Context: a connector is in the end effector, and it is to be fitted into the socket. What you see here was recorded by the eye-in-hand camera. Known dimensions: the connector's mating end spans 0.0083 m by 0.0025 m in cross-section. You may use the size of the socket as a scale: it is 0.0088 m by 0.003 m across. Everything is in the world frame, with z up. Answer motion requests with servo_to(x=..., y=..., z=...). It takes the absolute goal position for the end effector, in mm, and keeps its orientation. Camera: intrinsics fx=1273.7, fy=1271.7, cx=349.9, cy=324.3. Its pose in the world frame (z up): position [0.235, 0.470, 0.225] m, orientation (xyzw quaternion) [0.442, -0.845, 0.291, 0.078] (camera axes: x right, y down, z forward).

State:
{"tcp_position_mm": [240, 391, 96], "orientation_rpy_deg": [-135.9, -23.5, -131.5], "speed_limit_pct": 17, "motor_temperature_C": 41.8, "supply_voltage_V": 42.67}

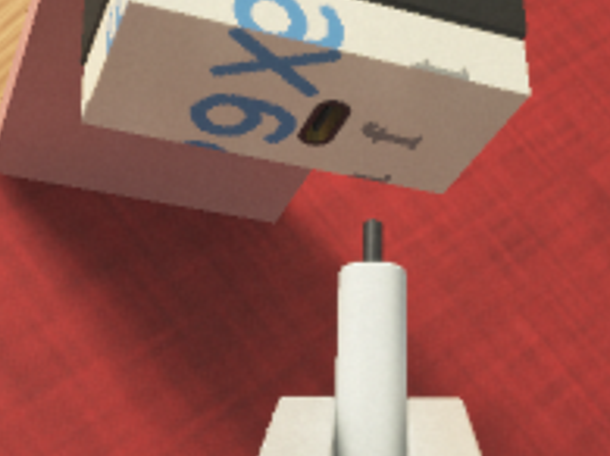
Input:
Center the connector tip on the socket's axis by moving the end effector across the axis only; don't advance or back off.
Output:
servo_to(x=242, y=393, z=88)
